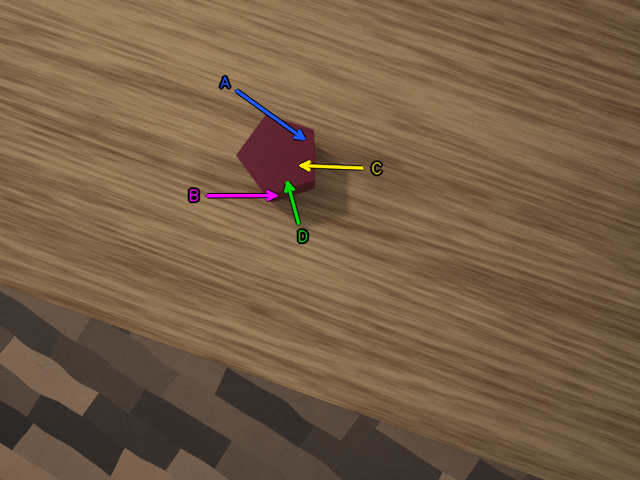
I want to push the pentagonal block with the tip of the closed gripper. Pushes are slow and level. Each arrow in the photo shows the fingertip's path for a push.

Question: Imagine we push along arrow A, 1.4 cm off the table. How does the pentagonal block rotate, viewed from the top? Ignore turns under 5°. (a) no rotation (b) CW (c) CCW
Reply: b
